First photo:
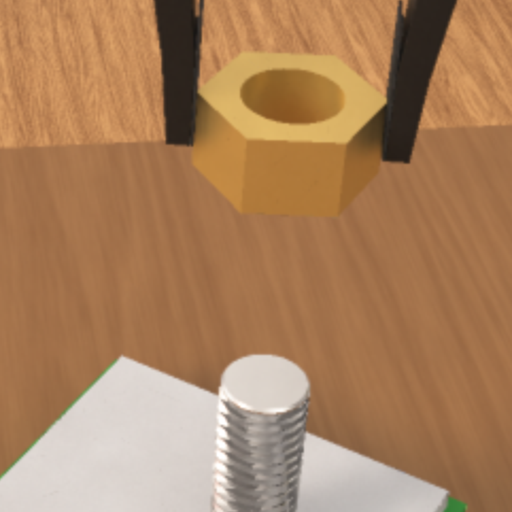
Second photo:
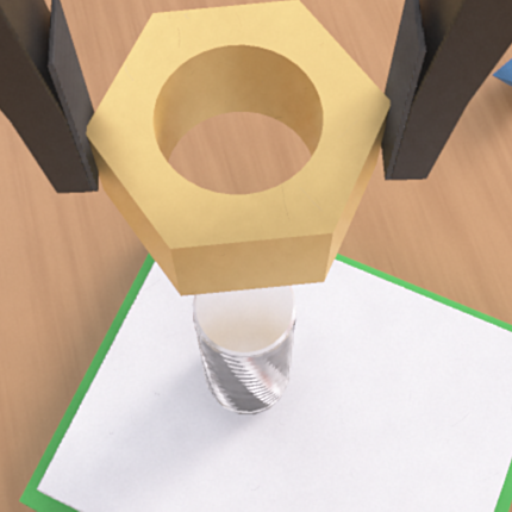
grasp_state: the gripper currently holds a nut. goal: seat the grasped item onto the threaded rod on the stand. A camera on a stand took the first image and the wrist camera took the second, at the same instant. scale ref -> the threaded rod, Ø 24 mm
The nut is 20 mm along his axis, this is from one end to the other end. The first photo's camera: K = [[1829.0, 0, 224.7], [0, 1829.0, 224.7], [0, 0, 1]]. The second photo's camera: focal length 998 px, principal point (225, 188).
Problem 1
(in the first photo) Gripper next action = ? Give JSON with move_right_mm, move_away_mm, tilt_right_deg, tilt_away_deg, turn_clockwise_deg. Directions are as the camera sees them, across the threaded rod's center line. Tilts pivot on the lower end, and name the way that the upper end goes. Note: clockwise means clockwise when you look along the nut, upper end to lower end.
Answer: {"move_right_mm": 0.2, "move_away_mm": 0.0, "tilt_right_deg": 0, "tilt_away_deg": 0, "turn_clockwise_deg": 0}

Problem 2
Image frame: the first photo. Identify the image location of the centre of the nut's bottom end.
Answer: (285, 169)

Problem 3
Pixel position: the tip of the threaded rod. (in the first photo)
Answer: (265, 381)

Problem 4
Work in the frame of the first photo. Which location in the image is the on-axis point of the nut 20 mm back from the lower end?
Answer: (292, 97)

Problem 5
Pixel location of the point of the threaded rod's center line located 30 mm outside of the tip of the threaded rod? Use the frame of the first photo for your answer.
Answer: (274, 289)

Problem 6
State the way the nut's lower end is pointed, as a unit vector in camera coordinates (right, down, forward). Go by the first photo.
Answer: [-0.06, 0.81, 0.58]

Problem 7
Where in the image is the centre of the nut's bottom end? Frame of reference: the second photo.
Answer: (240, 177)

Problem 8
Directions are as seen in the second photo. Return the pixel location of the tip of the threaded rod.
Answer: (244, 304)

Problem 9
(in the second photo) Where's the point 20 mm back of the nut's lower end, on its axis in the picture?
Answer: (238, 118)

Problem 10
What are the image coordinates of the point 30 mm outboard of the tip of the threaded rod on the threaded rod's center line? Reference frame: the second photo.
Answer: (242, 256)

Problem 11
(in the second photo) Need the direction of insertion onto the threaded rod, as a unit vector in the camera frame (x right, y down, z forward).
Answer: [0.03, 0.42, 0.91]

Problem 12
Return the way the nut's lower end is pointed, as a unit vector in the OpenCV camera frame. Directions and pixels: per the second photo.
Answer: [0.03, 0.42, 0.91]

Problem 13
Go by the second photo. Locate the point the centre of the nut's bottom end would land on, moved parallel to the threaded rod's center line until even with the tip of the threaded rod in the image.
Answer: (245, 304)

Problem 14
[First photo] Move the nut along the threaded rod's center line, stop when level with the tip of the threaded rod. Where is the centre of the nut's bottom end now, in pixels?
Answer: (264, 381)
